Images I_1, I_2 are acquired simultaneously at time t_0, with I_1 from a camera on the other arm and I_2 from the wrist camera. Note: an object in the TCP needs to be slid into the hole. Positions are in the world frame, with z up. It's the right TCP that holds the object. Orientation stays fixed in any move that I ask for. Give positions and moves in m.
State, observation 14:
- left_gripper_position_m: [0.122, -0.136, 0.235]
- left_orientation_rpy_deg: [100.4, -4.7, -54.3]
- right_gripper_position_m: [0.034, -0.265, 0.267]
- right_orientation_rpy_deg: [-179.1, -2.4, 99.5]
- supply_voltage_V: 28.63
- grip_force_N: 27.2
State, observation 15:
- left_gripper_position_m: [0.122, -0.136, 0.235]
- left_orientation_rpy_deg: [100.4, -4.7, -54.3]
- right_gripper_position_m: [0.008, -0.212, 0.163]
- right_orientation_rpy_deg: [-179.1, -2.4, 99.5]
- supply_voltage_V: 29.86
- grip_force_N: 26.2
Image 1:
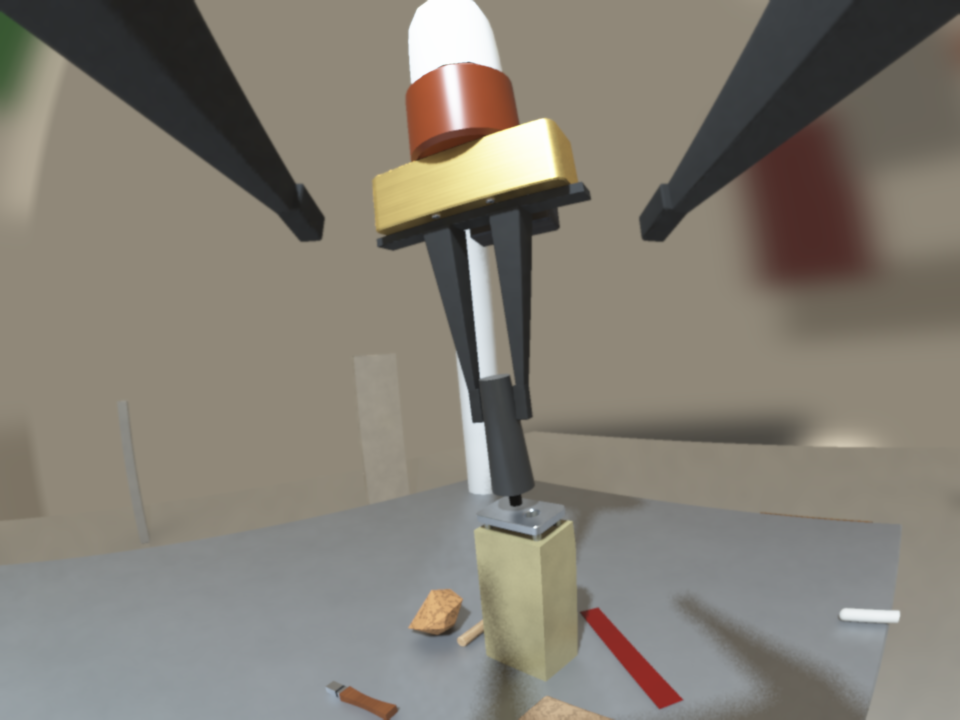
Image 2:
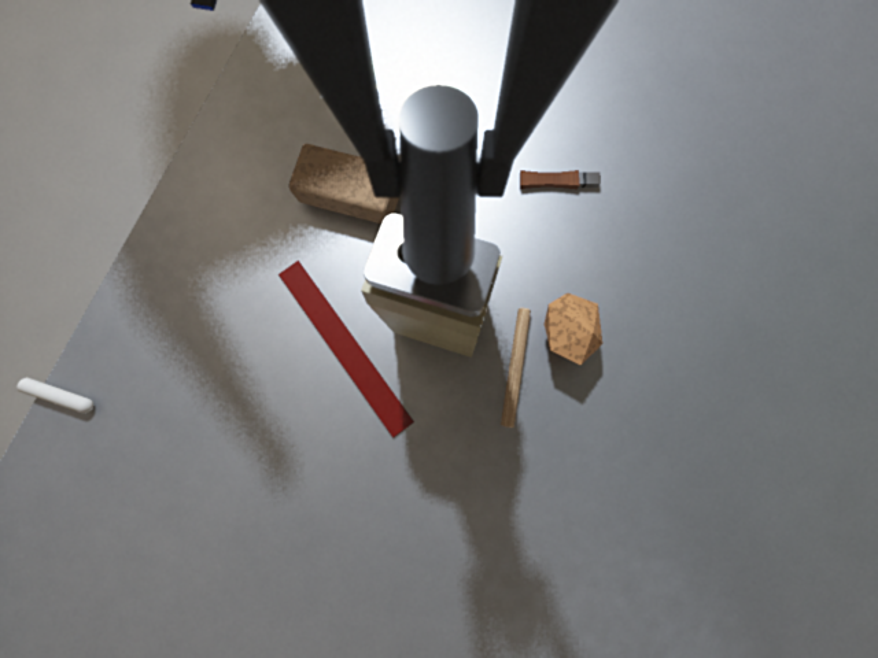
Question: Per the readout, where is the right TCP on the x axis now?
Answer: 0.008 m

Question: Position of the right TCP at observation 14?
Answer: [0.034, -0.265, 0.267]

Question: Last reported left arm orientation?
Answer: [100.4, -4.7, -54.3]
